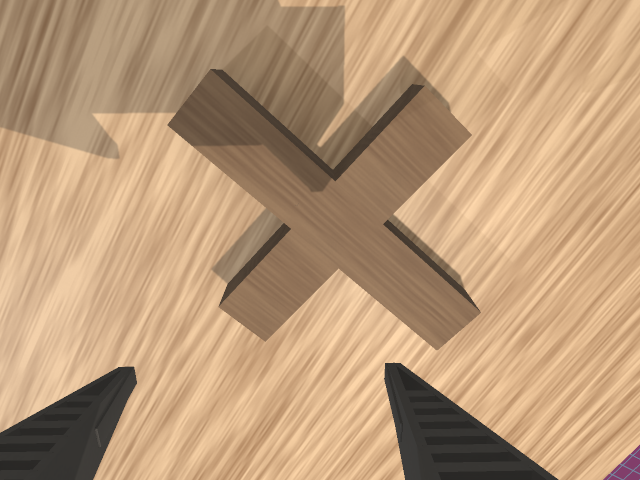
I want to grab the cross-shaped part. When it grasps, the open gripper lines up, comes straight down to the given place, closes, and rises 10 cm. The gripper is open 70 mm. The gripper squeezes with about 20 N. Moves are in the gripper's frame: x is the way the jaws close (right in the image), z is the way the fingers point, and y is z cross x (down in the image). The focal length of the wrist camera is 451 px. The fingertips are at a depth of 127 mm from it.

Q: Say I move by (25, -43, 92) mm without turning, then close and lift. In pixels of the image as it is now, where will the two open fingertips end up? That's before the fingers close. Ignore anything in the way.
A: (256, 160) and (415, 158)

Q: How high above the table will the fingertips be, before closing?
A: 13 mm

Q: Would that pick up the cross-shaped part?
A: No
